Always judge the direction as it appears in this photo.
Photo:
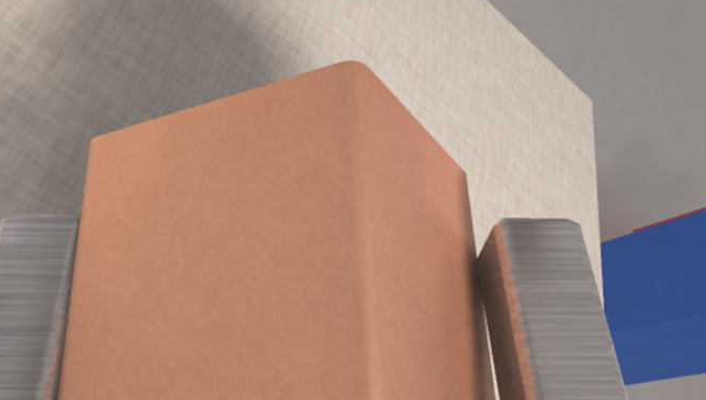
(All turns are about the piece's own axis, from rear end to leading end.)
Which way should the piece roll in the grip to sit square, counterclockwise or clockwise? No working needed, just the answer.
clockwise
